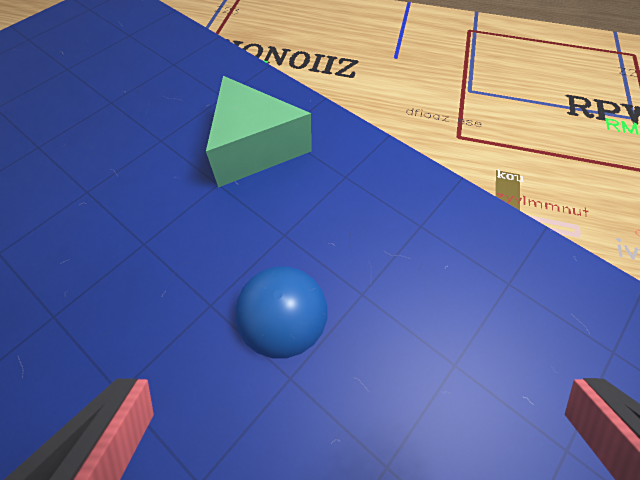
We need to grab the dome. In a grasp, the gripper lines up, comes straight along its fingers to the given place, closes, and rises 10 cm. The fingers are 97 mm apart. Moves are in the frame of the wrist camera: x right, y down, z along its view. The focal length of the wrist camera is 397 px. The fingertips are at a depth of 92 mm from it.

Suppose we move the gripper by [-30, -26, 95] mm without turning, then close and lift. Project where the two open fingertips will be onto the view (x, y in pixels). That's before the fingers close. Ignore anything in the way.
[174, 261] and [379, 262]

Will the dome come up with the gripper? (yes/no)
no
